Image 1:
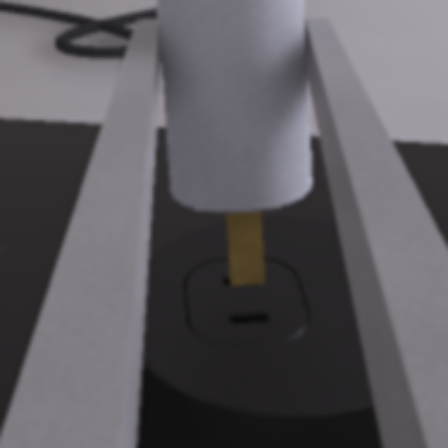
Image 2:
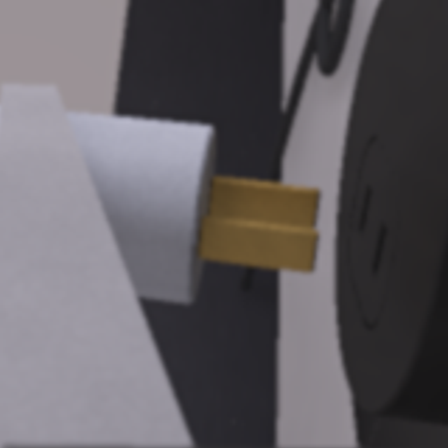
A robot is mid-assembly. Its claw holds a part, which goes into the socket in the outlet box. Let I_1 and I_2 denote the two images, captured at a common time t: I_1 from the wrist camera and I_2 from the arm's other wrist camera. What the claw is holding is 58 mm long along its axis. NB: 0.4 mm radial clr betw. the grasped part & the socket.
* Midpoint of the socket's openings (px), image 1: [244, 297]
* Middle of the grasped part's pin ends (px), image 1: [246, 268]
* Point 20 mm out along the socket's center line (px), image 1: [243, 206]
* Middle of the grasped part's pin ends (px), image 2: [317, 229]
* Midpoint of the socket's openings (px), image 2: [371, 229]
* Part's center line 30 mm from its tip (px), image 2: [113, 204]
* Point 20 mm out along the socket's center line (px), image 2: [231, 215]
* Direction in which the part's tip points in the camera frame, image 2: [0.96, 0.11, -0.27]
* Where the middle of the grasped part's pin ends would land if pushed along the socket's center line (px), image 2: [373, 235]
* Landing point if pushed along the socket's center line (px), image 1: [246, 304]
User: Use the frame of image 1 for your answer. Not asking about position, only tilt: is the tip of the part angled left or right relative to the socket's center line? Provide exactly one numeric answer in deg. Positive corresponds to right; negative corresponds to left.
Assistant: 2.6
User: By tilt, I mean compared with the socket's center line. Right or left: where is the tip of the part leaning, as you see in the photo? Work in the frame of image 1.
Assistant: right
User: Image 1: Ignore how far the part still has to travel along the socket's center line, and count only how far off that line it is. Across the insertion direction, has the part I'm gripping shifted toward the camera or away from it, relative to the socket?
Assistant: It has shifted toward the camera.
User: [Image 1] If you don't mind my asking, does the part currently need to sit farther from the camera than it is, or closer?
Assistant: farther
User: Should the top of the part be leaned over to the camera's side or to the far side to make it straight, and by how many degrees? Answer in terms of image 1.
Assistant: To the camera's side, 6.6 degrees.
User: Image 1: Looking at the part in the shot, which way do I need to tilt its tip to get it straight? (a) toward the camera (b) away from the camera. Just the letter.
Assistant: b
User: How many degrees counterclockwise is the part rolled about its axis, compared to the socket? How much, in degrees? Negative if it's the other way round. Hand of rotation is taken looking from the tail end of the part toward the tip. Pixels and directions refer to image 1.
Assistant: -3.4
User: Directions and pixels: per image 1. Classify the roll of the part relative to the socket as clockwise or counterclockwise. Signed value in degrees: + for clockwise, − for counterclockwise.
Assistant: 3.4
